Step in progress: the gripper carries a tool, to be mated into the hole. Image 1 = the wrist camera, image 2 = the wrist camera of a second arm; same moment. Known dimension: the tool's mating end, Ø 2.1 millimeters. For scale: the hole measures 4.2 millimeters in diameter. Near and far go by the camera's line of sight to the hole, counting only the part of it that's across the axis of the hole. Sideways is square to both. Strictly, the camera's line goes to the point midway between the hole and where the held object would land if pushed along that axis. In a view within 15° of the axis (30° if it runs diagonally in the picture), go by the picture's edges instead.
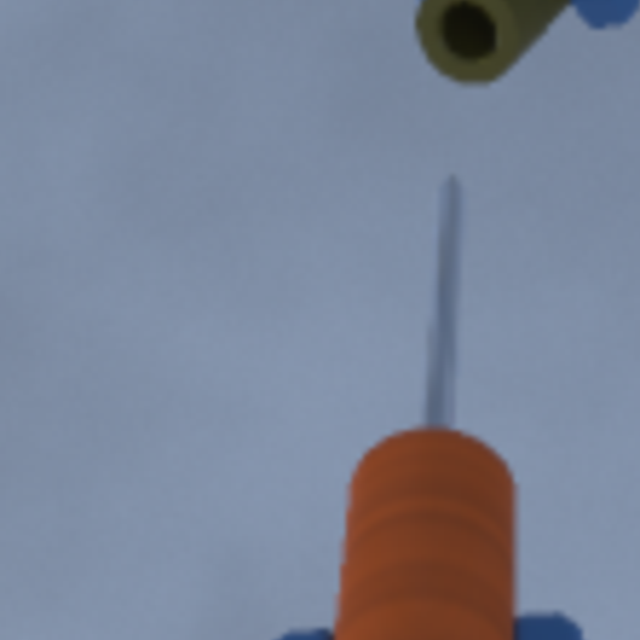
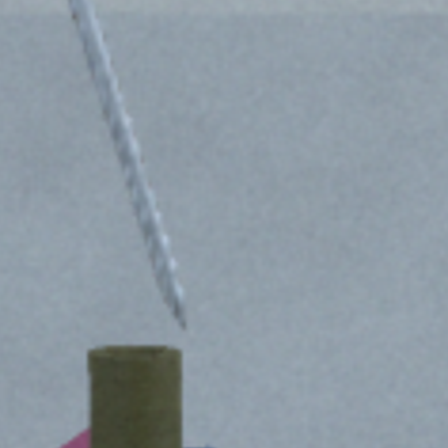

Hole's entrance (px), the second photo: x=134, y=351
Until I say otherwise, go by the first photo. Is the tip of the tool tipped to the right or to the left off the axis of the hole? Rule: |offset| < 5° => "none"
Left
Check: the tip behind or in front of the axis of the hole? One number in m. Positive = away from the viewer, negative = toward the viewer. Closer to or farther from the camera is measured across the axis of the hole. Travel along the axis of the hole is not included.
0.008
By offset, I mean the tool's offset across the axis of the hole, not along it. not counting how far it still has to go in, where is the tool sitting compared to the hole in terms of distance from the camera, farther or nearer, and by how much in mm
farther, 8 mm
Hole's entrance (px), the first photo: x=466, y=32
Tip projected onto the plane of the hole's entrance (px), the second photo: x=184, y=334
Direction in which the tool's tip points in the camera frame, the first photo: [-0.01, -0.63, 0.77]
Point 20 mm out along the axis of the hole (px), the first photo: x=353, y=142
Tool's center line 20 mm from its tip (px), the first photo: x=443, y=322
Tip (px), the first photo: x=452, y=174
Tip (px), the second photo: x=184, y=329
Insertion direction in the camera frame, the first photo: [0.32, -0.54, 0.78]
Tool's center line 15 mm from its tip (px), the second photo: x=131, y=163
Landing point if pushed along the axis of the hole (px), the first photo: x=454, y=171
